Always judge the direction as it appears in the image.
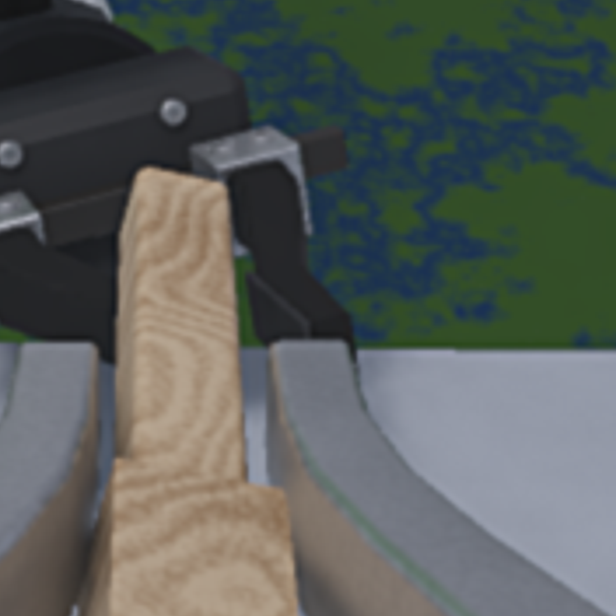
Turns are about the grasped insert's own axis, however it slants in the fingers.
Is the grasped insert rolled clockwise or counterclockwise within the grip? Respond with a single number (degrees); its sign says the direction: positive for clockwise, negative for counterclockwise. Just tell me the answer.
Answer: 14

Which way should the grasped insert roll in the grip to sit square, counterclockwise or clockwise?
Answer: counterclockwise
